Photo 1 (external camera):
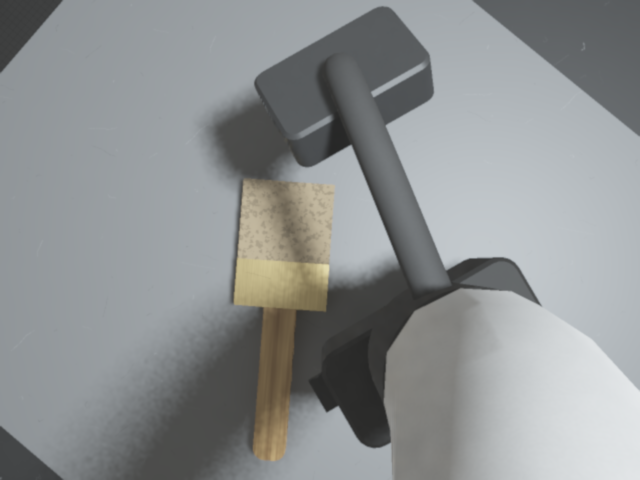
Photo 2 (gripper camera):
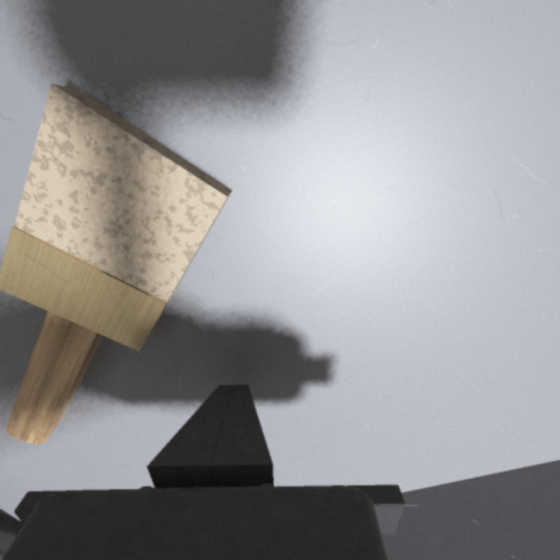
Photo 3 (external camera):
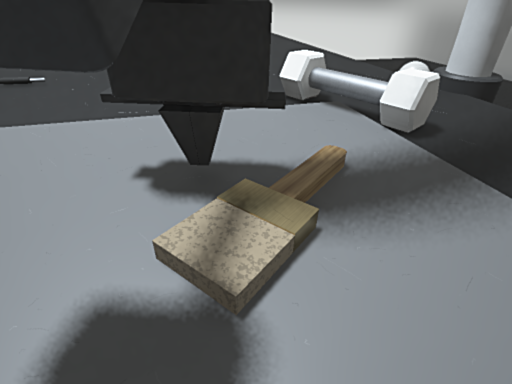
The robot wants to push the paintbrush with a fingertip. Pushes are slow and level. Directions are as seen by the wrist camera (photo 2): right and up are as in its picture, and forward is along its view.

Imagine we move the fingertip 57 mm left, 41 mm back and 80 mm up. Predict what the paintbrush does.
It slides, and turns counterclockwise by about 35° (seen from above).
